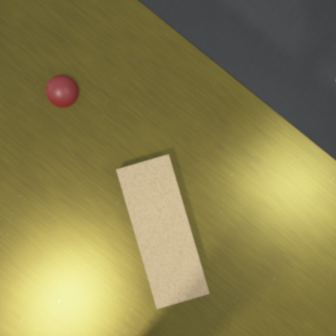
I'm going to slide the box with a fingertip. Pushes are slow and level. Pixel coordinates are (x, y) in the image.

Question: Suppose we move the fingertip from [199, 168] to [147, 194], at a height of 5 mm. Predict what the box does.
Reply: It slides, and turns counterclockwise by about 30° (seen from above).
